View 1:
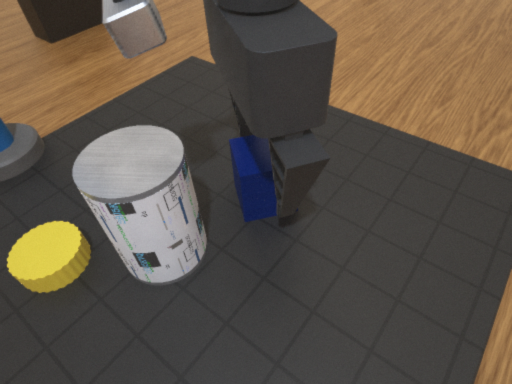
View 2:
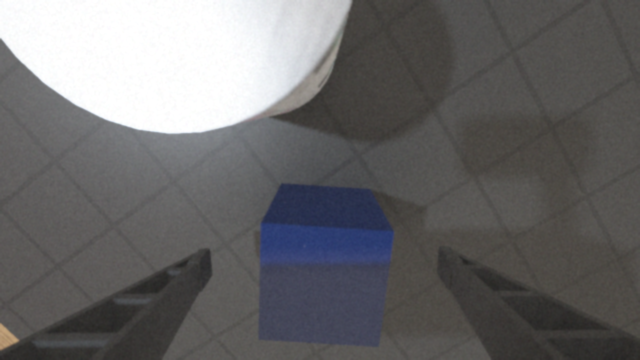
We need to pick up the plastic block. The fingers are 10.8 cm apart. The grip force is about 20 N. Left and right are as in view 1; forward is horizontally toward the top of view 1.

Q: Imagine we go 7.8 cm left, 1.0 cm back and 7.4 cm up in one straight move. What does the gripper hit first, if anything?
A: The can
